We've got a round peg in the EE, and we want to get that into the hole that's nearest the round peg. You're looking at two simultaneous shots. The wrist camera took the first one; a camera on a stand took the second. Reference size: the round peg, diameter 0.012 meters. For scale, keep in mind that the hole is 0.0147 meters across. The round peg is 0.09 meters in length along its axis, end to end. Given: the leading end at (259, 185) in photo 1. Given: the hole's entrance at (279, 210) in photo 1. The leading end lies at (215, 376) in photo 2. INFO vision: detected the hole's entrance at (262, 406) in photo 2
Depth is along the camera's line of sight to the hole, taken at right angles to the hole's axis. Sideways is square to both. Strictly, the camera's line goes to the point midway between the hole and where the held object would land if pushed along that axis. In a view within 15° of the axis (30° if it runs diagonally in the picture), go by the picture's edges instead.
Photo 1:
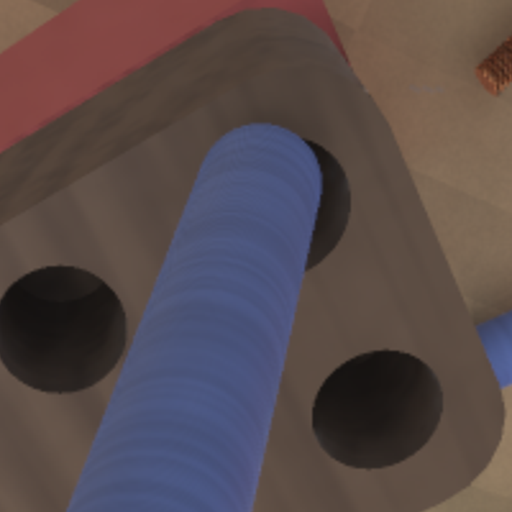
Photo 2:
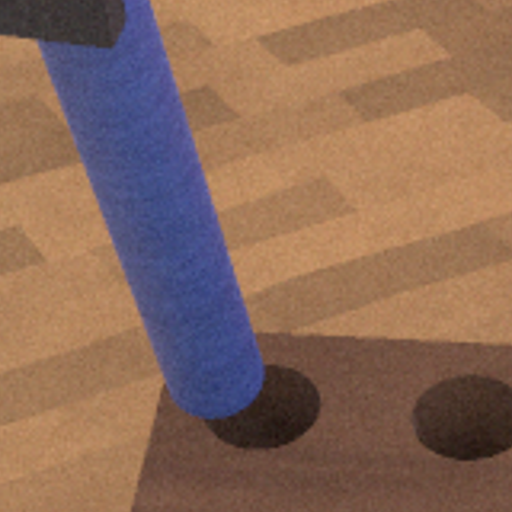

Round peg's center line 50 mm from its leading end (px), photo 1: (176, 461)
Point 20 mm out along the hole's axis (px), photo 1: (307, 280)
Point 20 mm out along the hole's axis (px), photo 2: (246, 293)
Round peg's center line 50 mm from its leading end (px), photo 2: (136, 145)
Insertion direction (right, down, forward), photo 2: [-0.02, 0.69, 0.73]
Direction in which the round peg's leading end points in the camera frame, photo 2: [0.03, 0.49, 0.87]
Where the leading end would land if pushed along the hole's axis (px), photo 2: (220, 407)
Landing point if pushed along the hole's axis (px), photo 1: (253, 168)

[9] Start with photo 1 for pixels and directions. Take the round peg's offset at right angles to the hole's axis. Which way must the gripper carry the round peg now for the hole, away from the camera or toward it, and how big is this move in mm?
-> Away from the camera, 5.1 mm.

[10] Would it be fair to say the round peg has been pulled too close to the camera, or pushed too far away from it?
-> pulled

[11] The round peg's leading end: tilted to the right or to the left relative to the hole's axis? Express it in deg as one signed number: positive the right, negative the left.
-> 14

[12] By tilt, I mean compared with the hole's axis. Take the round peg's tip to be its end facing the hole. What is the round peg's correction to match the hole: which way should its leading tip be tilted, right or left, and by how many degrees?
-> Left, 14 degrees

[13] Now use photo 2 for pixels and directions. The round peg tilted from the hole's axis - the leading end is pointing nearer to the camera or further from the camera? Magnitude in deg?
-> Further, 13°

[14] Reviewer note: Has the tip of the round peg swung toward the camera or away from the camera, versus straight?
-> The tip has swung 13° away from the camera.
